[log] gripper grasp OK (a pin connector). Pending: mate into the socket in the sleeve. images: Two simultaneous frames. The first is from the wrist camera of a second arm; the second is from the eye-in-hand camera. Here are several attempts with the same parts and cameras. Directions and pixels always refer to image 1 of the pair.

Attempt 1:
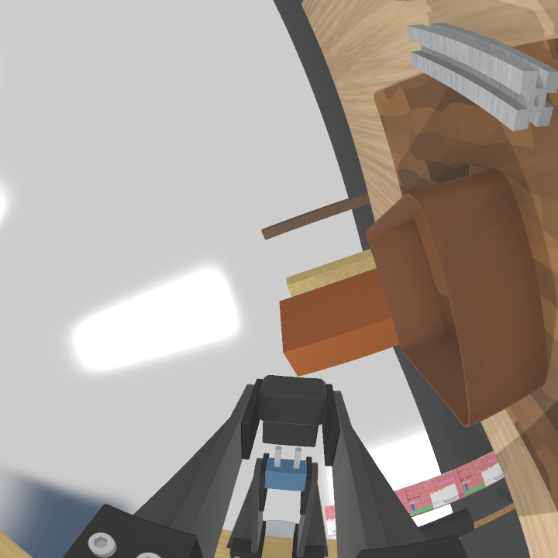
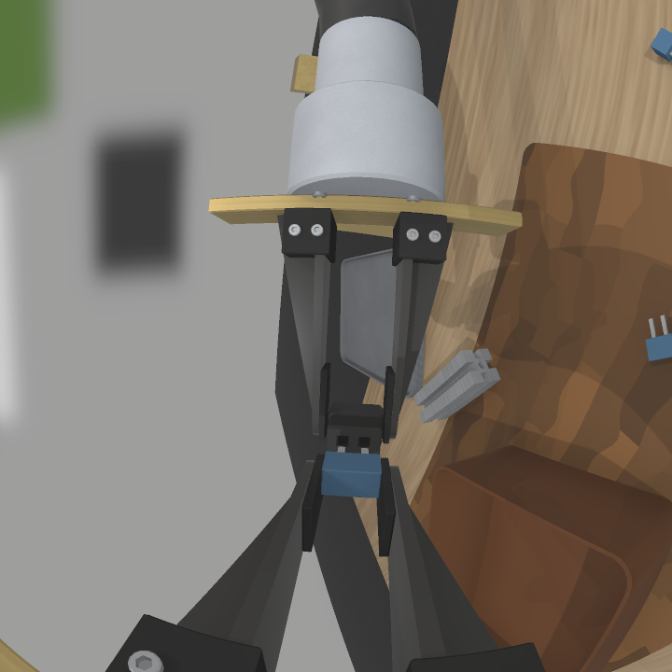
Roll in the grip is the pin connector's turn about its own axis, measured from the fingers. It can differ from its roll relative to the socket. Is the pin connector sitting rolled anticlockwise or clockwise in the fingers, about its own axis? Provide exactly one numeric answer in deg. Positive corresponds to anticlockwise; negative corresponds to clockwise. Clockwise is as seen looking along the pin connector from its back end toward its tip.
0

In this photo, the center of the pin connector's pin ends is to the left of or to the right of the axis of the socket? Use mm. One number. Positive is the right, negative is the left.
0.0

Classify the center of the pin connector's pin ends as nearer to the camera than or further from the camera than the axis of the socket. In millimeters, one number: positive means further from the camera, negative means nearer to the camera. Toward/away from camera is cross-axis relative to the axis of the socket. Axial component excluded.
0.0

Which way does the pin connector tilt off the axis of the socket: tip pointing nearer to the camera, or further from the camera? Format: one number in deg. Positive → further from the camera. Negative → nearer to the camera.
0

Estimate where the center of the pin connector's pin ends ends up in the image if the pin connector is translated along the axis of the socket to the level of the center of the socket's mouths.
[289, 436]

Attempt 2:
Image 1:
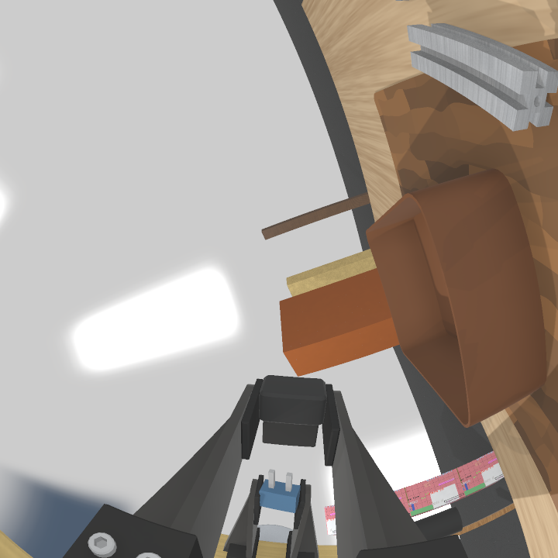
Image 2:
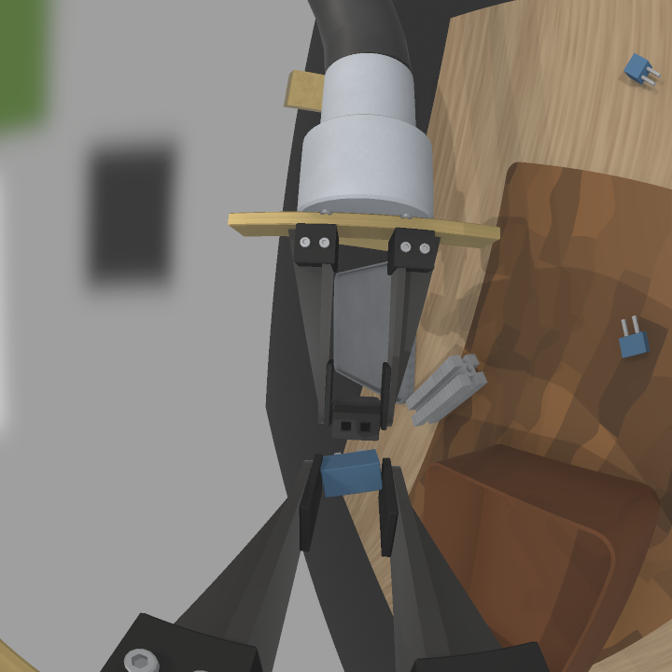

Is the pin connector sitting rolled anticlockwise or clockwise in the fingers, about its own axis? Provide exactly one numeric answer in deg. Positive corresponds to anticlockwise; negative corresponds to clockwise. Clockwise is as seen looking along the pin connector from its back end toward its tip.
11

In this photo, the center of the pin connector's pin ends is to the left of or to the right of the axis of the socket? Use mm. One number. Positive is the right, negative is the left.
-2.4

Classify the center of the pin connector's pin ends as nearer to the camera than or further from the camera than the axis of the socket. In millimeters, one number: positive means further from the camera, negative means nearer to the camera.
1.6

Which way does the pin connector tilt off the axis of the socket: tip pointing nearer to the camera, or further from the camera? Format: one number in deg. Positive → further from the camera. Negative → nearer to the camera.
5

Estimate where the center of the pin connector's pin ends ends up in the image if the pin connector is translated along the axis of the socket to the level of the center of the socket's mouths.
[283, 433]
